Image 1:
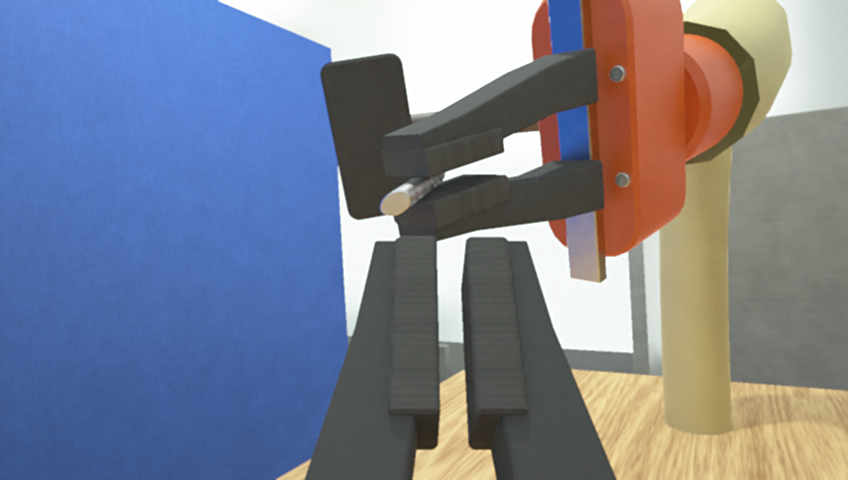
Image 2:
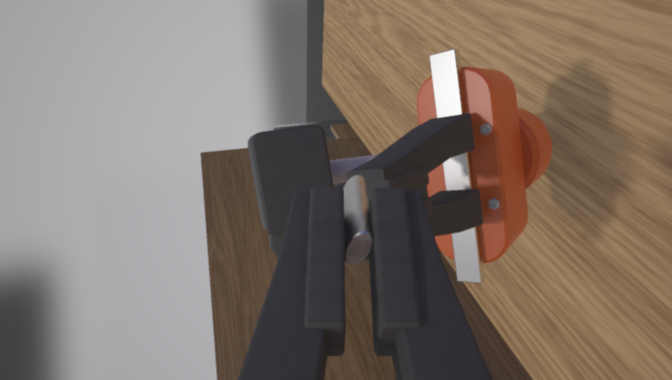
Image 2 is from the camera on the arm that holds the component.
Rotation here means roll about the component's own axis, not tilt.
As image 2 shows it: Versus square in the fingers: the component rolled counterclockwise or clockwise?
Clockwise
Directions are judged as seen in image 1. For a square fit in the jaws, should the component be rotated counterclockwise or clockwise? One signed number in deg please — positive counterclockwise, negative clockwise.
-23.6
